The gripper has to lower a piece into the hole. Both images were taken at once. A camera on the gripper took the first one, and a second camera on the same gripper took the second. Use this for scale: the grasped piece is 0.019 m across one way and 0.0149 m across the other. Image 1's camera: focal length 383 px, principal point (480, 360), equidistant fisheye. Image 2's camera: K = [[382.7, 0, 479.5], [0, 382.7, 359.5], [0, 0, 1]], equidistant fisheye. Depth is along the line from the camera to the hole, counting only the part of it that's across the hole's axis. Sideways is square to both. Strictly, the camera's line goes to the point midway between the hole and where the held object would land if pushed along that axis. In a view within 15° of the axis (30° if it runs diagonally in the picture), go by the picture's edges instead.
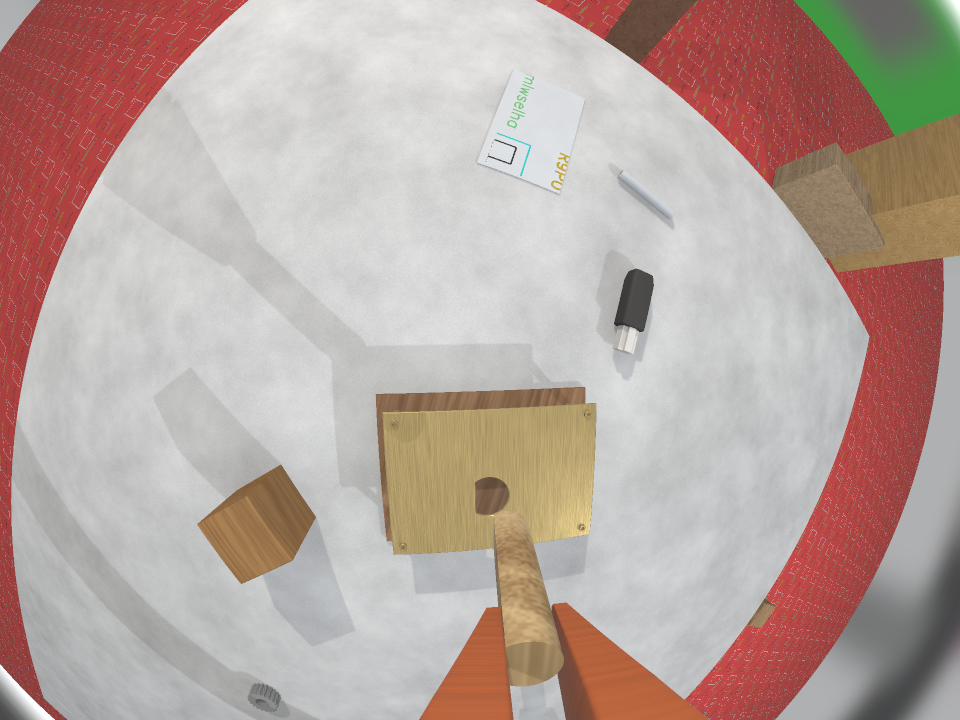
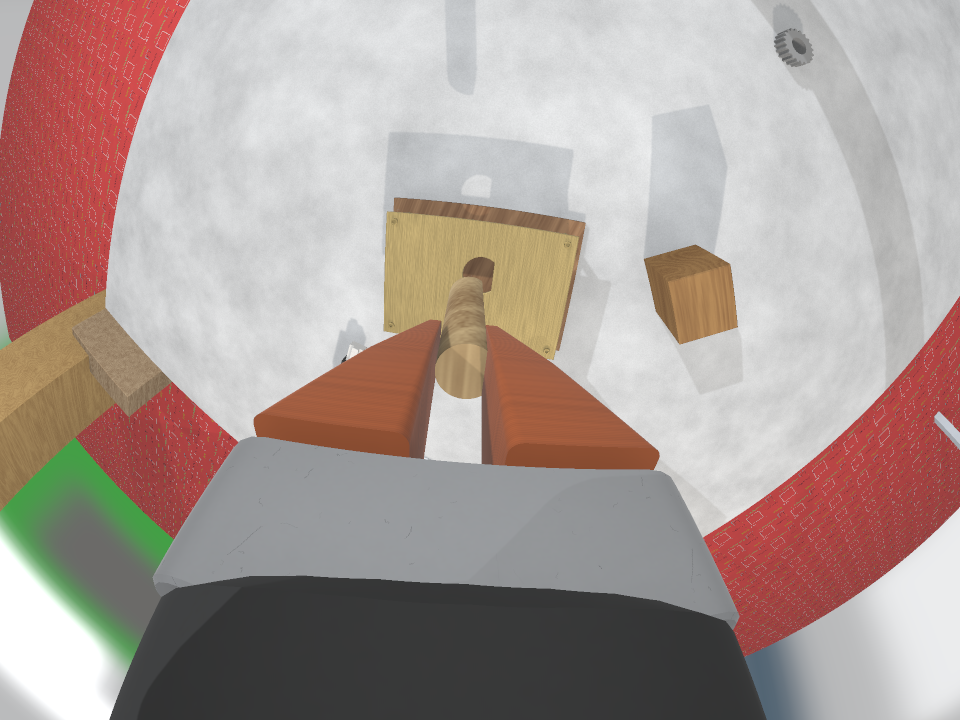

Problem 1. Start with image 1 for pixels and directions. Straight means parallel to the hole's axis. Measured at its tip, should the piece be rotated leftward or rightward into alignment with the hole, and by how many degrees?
Leftward, 9°

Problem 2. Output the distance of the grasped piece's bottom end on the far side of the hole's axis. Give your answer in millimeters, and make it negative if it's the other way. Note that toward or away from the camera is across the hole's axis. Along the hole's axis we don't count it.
0.3
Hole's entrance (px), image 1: (488, 497)
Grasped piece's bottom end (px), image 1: (506, 530)
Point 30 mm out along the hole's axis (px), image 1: (501, 521)
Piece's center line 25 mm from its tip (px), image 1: (511, 562)
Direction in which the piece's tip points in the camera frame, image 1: [-0.01, -0.07, 1.00]
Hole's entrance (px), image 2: (481, 275)
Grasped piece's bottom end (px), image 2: (469, 295)
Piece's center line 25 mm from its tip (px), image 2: (468, 313)
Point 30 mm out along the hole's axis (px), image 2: (472, 291)
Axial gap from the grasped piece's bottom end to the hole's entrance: 37.9 mm
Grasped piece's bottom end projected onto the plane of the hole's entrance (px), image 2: (480, 275)
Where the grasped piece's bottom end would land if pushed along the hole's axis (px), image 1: (489, 497)
